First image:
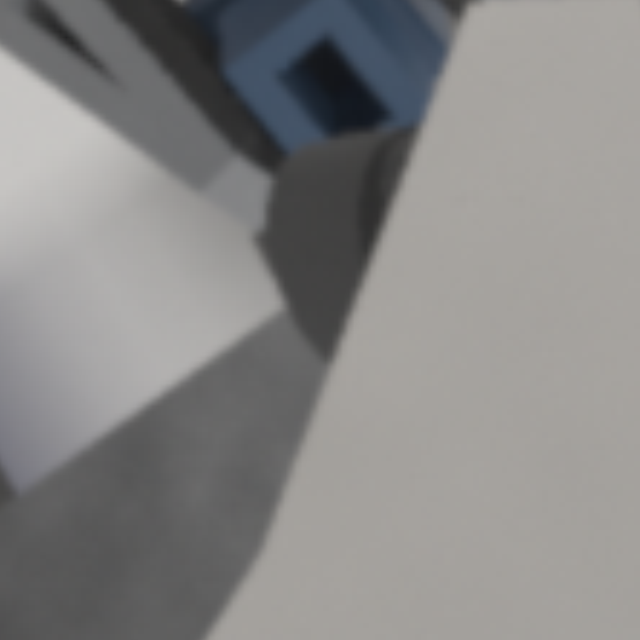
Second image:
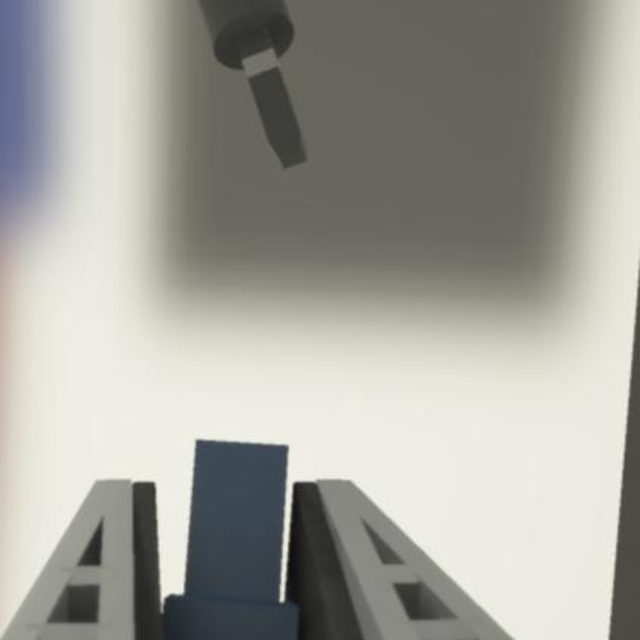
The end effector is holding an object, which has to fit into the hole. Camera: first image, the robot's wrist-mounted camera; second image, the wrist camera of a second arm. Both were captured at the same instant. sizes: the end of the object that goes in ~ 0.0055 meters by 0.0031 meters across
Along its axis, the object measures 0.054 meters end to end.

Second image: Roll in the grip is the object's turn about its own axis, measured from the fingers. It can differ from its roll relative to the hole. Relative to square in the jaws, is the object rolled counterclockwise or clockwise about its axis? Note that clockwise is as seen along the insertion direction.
counterclockwise
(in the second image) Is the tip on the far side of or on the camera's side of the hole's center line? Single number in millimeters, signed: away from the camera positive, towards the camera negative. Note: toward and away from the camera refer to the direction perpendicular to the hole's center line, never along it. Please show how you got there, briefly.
The second image: tip at [292, 158], hole at [242, 454]
The first image: tip at [295, 269], hole at [333, 97]
Let g be the gap along the axis, d the offset away from the second image's camera, and s the offset to the right in the second image
s ≈ 2.9 mm
In the second image it looks 28.7 mm out along the axis: 0.98 g - 0.21 d = 28.7
In the first image it looks 7.9 mm out along the axis: 0.27 g + 0.85 d + 0.46 s = 7.9
Solving: g = 29.0 mm, d = -1.5 mm
So: -1.5
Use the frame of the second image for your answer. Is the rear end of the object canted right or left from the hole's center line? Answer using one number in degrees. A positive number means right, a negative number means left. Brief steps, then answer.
Tip at [292, 158]
10 mm back along its center line: [261, 65]
If it were straight, that would be at [298, 66]
The difference has a component of 36.3 px left
At about 10.21 px/mm, that's 36.3 / 10.21 = 3.6 mm
Its rear end leans asin(3.6 / 10) = 21° that way, so its tip points right
So: -21
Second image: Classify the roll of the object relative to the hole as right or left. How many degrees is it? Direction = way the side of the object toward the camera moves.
11° left
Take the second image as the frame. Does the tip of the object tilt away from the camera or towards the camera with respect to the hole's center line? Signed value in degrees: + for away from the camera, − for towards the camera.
7
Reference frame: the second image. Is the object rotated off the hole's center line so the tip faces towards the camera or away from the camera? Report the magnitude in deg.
7° away
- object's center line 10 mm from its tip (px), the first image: [347, 266]
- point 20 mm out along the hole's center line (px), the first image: [351, 200]
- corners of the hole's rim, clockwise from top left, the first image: [274, 76], [326, 35], [392, 117], [340, 158]
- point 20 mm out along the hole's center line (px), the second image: [256, 251]
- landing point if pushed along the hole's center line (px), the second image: [274, 453]
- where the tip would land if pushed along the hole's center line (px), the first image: [277, 108]
